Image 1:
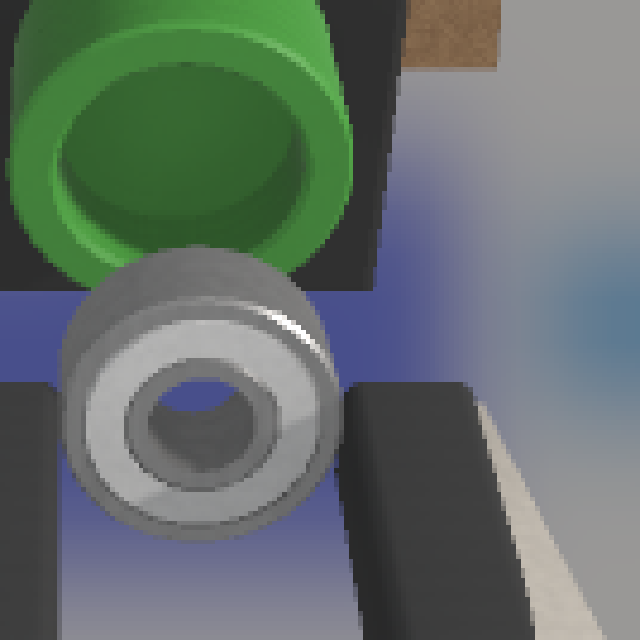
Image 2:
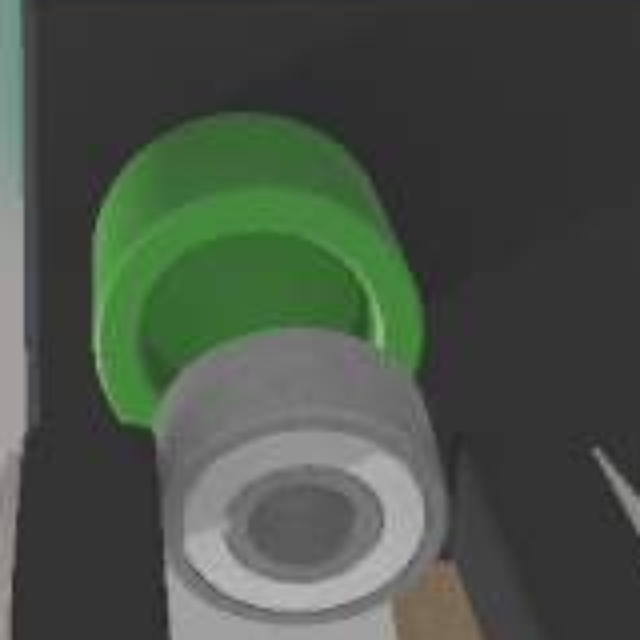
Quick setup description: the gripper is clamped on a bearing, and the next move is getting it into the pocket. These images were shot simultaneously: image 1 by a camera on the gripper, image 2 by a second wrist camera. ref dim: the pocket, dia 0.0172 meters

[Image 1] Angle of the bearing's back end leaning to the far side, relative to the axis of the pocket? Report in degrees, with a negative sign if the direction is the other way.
-11
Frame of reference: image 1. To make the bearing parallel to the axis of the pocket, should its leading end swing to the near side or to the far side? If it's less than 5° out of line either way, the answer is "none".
Near side
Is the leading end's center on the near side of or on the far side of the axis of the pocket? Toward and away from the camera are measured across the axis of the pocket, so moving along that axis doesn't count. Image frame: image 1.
Far side
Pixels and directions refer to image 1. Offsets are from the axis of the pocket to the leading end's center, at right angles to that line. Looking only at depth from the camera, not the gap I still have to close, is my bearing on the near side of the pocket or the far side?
It's on the far side.
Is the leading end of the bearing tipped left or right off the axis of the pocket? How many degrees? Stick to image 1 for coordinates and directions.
2° left
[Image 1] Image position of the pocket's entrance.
(181, 175)
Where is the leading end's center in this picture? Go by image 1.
(193, 367)
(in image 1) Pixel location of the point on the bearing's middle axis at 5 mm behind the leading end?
(199, 409)
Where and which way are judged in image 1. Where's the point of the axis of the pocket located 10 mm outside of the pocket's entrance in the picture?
(189, 262)
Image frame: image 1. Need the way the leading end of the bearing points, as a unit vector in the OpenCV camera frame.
[-0.01, -0.42, 0.91]
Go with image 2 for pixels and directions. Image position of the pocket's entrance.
(259, 341)
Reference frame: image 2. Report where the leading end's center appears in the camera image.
(289, 435)
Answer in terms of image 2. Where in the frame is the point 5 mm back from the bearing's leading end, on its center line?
(299, 499)
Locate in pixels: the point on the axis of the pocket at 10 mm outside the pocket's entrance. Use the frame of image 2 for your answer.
(276, 420)
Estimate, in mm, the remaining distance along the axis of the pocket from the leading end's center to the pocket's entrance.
16.6 mm
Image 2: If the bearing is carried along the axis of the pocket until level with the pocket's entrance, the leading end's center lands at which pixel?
(259, 301)
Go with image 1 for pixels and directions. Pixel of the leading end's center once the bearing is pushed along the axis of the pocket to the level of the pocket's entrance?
(180, 214)
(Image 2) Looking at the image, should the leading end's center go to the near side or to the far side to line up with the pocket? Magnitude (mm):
3.2 mm to the far side
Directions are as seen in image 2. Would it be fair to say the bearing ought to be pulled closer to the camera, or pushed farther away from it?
pushed
